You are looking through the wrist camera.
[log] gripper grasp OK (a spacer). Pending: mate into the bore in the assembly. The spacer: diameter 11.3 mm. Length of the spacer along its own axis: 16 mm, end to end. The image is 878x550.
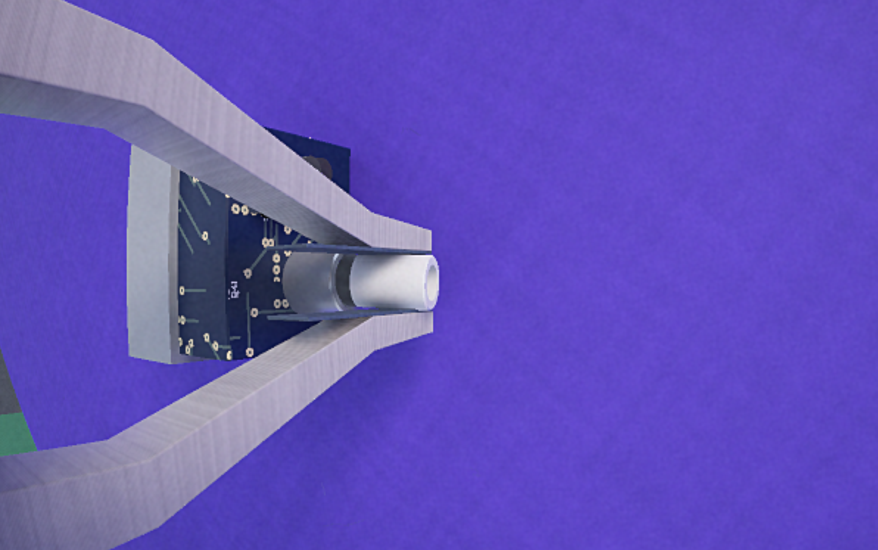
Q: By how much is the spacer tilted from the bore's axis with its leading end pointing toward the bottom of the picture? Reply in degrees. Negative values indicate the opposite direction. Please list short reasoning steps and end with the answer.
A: Leading end at (360, 280)
10 mm back along its center line: (405, 281)
If it were straight, that would be at (398, 279)
The difference has a component of 2.8 px toward the bottom of the picture
At about 4.92 px/mm, that's 2.8 / 4.92 = 0.6 mm
Its tail end leans asin(0.6 / 10) = 3° that way, so its leading end points toward the top of the picture
Answer: -3

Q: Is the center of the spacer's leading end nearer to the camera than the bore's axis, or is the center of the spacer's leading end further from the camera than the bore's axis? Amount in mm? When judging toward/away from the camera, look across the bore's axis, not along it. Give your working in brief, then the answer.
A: Leading end at (360, 280), bore at (356, 280)
Gap along the axis ≈ 3.2 mm
Pushed straight in, it lands at (349, 280)
Its miss has a component of 6.7 px nearer to the camera
Scale that way ≈ 3.06 px/mm
Offset = 6.7 / 3.06 = 2.2 mm
Answer: nearer, 2.2 mm

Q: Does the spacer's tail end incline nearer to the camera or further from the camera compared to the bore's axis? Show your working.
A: Leading end at (360, 280)
10 mm back along its center line: (405, 281)
If it were straight, that would be at (398, 279)
The difference has a component of 9.0 px further from the camera
At about 2.95 px/mm, that's 9.0 / 2.95 = 3.1 mm
Its tail end leans asin(3.1 / 10) = 18° that way, so its leading end points nearer to the camera
Answer: further

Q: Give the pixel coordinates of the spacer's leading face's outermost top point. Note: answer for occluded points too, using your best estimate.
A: (361, 253)

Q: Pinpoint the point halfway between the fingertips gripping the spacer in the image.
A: (412, 281)

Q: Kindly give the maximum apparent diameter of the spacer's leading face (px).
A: 53 px

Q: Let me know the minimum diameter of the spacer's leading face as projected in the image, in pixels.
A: 21 px

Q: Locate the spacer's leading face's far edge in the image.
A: (370, 279)

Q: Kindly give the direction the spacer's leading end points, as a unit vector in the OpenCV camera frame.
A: [-0.98, -0.03, 0.18]

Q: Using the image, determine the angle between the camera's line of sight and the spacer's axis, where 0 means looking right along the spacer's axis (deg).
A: 67°

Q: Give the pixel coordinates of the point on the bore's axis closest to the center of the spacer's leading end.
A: (367, 280)
